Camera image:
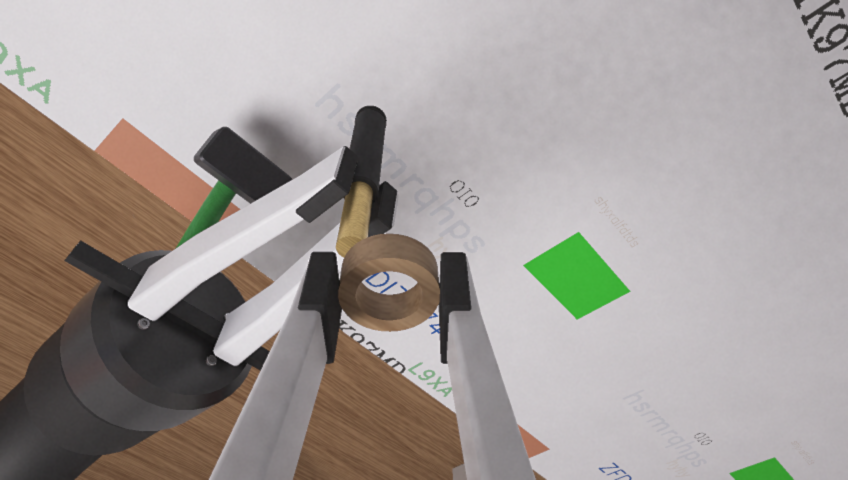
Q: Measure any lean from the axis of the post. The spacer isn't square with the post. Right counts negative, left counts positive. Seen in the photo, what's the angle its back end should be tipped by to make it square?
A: 2°

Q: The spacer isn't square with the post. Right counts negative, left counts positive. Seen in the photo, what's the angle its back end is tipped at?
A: -2°

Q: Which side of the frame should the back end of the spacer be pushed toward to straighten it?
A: Left

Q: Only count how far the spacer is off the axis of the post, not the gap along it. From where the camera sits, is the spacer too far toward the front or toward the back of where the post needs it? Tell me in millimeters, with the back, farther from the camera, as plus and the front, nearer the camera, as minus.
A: -2.3 mm

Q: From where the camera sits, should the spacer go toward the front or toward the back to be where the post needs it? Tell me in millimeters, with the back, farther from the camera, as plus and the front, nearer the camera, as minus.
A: +2.3 mm

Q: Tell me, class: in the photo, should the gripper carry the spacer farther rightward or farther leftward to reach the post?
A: It should carry it farther leftward.

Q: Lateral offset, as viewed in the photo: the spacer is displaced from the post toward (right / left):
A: Right
